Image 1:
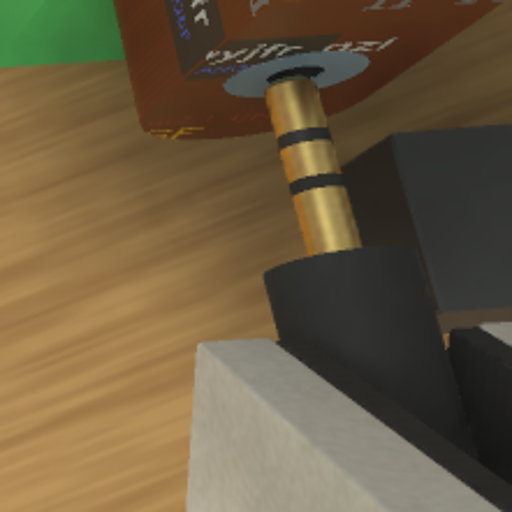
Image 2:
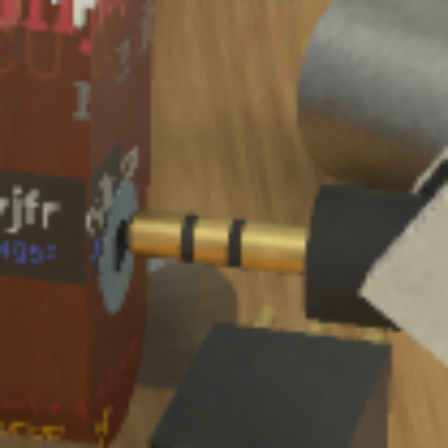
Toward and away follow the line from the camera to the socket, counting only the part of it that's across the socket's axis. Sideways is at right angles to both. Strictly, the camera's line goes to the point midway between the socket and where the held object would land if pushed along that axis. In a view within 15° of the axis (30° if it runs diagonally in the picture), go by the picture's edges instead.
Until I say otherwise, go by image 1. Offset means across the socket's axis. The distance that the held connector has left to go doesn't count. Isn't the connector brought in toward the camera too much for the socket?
Yes
